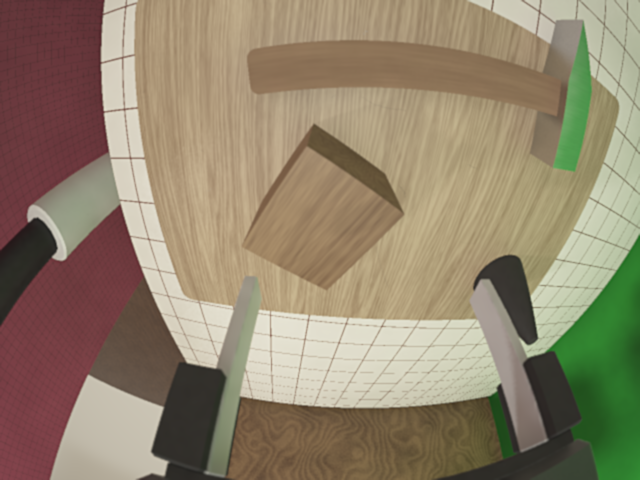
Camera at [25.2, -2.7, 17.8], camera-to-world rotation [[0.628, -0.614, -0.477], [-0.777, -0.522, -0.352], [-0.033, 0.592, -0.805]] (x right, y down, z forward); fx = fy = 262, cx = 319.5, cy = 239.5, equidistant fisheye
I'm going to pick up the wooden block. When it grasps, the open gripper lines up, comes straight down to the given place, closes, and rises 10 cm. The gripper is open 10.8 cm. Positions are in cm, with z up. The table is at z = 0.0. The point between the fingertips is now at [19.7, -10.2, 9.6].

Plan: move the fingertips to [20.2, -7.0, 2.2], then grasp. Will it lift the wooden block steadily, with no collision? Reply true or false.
true
